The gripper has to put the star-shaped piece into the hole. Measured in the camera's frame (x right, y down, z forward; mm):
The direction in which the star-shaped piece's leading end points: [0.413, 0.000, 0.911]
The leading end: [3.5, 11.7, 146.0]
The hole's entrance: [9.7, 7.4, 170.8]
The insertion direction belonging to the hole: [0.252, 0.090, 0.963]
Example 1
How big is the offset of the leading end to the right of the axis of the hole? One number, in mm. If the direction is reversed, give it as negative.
+0.1
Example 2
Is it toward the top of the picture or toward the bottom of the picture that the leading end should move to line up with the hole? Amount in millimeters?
6.6 mm up
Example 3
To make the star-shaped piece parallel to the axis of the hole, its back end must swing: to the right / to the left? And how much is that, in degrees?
10 deg right
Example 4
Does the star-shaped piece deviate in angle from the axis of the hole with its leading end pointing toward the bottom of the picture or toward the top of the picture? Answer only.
up
